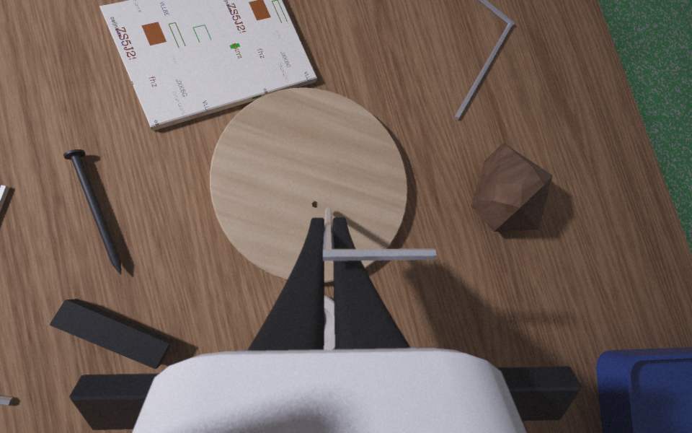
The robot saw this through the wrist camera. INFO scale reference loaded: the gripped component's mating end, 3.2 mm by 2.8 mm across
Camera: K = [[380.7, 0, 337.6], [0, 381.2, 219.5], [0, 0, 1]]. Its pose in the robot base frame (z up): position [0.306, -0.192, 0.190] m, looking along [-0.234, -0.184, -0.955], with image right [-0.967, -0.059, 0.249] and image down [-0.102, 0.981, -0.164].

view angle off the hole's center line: 16.2 degrees
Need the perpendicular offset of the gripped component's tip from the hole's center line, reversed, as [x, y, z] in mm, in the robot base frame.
[6.0, -3.1, 0.0]
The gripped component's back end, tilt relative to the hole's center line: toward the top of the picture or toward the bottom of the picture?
down
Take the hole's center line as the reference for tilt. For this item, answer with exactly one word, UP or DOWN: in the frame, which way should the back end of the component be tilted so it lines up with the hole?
UP
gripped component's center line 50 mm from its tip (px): [328, 230]
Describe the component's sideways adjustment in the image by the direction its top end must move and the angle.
Right, 12.1°
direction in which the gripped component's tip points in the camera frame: [-0.03, -0.17, 0.98]
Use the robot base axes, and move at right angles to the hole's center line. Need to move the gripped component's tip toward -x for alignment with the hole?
no
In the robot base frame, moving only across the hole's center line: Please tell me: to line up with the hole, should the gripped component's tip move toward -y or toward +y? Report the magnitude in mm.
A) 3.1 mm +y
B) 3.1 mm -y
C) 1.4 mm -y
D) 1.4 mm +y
B
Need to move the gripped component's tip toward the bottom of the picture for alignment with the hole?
no
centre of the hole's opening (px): [315, 204]
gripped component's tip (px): [328, 210]
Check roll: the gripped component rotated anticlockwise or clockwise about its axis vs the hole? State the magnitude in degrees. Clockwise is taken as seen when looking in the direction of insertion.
Hard to tell from this view: probably between 14.0 degrees clockwise and 23.0 degrees anticlockwise. A closer look or another angle would help.
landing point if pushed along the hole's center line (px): [326, 211]
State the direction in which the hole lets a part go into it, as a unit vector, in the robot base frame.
[0.00, 0.00, -1.00]
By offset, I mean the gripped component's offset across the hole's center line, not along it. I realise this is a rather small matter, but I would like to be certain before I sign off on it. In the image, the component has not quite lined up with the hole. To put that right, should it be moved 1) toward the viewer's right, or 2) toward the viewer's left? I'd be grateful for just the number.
2
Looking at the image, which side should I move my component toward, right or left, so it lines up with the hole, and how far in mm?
Left, 5.8 mm
